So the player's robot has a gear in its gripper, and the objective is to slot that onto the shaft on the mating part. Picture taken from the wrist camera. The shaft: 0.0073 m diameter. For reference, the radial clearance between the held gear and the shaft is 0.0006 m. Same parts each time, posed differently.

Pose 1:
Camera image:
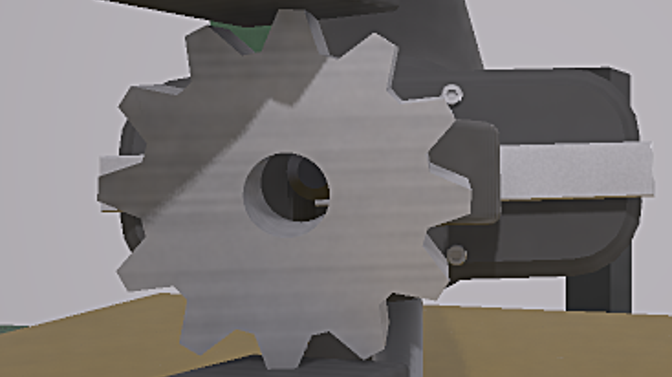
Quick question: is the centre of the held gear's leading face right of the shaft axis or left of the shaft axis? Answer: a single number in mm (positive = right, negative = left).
0.1
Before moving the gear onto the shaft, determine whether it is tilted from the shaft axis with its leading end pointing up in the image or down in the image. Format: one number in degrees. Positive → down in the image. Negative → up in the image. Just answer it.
-7
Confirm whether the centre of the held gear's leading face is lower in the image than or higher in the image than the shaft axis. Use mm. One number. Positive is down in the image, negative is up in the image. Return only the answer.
1.5
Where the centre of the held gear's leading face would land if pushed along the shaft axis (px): [315, 183]

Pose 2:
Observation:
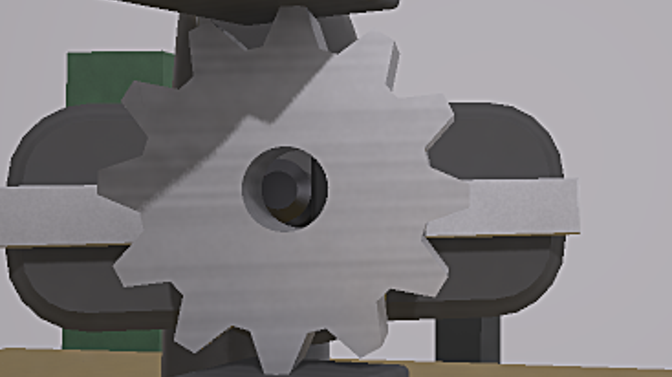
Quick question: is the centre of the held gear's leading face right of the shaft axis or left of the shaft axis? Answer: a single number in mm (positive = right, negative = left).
2.6
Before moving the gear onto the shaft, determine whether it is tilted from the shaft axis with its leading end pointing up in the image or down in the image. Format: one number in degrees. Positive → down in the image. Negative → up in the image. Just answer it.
-3
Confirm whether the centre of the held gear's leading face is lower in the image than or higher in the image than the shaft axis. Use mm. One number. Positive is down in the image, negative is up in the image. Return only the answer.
-0.1
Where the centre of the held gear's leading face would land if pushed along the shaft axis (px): [301, 189]

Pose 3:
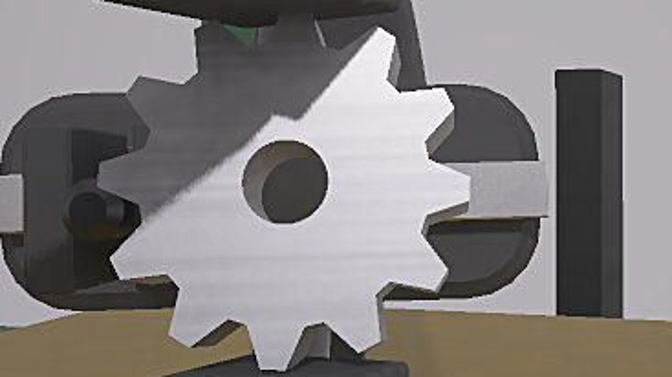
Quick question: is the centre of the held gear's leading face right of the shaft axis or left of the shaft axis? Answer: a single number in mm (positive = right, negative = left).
25.4
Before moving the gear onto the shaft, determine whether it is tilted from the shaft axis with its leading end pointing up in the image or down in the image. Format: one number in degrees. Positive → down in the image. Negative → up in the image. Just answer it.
8
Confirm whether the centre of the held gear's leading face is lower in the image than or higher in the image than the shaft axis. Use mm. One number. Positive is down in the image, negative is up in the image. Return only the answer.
-1.7
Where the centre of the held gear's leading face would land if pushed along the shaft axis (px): [309, 194]

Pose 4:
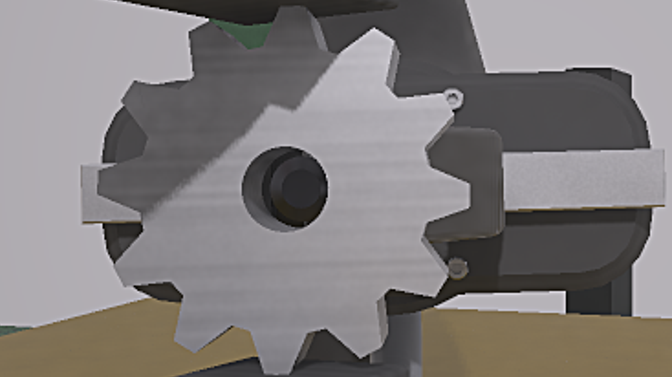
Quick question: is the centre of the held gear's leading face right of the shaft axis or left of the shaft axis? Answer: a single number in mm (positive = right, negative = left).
0.0
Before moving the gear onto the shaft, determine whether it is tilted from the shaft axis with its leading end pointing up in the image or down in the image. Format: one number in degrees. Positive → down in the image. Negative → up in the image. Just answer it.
0
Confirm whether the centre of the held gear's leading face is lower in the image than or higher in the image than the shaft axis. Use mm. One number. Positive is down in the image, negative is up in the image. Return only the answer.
0.0
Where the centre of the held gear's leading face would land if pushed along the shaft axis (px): [301, 188]

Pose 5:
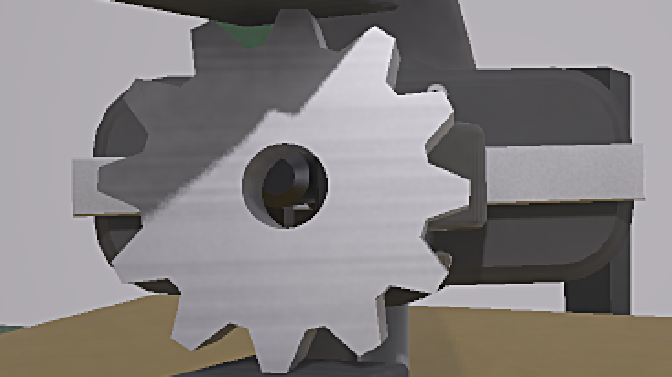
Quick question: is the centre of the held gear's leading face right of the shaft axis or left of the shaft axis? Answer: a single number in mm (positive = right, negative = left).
3.6
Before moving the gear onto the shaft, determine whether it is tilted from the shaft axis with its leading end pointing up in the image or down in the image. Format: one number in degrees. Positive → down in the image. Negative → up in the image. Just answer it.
4
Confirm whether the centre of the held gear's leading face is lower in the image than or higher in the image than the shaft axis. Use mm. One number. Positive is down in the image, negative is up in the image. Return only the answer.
1.8
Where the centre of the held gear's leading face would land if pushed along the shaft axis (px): [307, 191]

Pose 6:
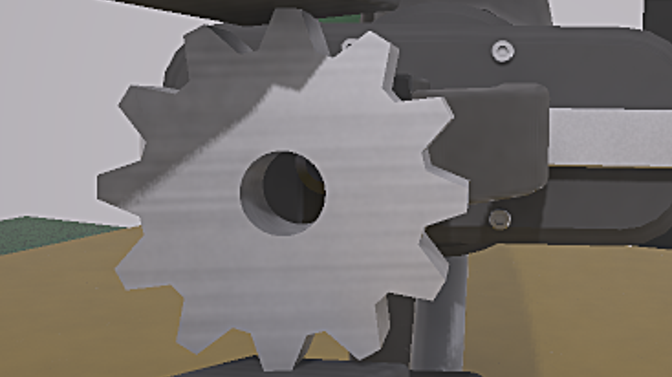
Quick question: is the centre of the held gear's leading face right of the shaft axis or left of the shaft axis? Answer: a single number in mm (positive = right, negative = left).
-1.8
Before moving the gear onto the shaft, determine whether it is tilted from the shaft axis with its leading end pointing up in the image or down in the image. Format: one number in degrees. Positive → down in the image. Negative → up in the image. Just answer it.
0
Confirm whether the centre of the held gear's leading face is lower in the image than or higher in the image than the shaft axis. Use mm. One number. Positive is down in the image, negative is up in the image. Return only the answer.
2.2
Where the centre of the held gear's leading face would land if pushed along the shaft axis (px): [308, 183]
